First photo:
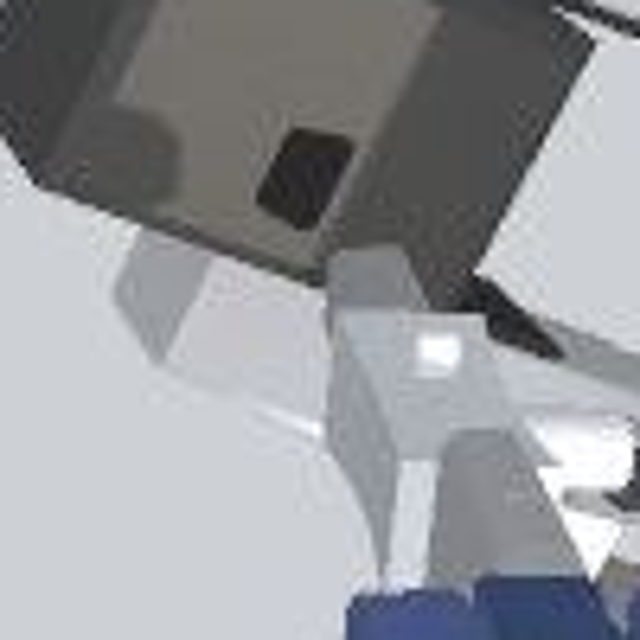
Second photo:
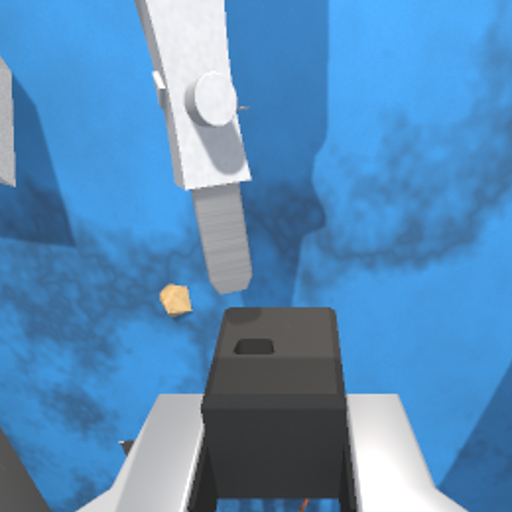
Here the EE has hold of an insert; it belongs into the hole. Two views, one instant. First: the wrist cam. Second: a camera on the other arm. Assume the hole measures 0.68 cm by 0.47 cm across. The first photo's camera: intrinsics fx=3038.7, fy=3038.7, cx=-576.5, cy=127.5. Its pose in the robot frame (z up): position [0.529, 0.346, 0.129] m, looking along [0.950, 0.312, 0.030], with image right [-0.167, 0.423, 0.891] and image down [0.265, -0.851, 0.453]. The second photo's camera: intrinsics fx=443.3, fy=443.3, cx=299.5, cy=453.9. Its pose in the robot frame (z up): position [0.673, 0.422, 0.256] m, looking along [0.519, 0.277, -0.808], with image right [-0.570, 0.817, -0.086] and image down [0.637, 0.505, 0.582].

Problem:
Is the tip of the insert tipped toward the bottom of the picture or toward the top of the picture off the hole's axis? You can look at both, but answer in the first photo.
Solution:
Up

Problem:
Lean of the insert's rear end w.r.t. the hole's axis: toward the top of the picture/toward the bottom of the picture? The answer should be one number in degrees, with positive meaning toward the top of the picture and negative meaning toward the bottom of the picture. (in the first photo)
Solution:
-2

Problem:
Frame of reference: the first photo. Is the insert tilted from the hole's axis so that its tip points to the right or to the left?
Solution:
Right

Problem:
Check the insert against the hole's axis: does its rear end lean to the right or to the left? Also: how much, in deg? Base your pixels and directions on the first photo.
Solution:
9° left

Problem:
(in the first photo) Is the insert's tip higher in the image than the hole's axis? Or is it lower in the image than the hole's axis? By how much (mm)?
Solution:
2.8 mm lower

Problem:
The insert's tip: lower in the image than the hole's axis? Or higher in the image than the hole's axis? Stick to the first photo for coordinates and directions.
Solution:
Lower

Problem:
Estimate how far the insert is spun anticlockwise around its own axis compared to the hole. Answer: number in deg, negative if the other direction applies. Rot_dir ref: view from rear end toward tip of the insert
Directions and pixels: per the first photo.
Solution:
22

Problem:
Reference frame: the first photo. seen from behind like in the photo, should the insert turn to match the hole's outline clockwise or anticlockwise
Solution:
clockwise

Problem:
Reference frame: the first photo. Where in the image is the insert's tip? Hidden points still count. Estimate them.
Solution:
(356, 279)

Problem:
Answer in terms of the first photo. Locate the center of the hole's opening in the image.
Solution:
(303, 177)

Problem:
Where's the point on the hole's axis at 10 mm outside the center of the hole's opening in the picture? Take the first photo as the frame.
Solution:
(357, 234)

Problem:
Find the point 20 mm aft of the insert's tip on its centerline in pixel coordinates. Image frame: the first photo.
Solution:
(424, 430)

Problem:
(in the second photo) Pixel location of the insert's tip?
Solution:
(231, 289)

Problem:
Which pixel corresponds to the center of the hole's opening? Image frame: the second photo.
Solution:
(254, 346)

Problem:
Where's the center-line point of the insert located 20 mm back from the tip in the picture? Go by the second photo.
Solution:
(200, 121)

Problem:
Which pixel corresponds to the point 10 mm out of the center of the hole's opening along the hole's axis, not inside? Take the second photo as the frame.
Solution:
(249, 288)

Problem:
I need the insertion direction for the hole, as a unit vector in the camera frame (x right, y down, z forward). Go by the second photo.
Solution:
[0.00, 0.70, 0.71]

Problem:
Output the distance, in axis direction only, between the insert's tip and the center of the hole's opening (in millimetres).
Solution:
10.4

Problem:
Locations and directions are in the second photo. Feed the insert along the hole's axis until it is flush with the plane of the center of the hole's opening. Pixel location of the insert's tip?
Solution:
(238, 350)

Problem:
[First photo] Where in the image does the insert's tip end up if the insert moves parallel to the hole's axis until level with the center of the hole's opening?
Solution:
(300, 218)

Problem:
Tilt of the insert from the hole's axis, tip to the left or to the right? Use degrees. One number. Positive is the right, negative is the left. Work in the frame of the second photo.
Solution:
4

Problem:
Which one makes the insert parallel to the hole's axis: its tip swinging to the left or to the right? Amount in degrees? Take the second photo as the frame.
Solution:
4° left
